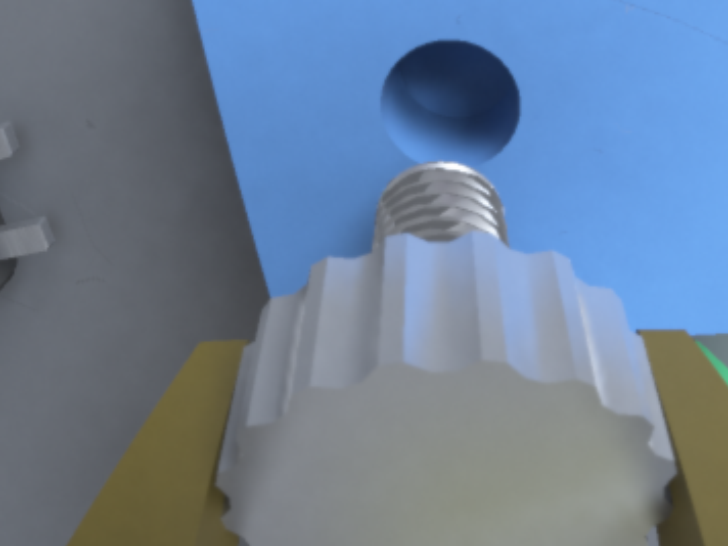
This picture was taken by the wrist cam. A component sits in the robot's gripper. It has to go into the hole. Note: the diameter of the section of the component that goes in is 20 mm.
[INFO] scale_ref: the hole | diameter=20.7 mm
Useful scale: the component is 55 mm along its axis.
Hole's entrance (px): [450, 106]
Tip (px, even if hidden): [439, 212]
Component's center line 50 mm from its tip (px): [446, 482]
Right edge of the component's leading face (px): [497, 218]
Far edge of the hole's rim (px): [440, 169]
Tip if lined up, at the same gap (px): [449, 112]
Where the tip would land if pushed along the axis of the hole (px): [440, 204]
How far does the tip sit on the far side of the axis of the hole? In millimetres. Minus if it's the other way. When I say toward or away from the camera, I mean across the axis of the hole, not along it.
16
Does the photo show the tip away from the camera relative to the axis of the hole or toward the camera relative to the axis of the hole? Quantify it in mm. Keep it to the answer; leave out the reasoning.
Away, 16 mm
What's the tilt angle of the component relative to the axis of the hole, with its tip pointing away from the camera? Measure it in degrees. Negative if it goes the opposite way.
-9
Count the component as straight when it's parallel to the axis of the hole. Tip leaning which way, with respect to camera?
Toward the camera.
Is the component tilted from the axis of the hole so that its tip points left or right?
Left
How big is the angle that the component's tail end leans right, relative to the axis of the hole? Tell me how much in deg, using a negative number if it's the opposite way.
6
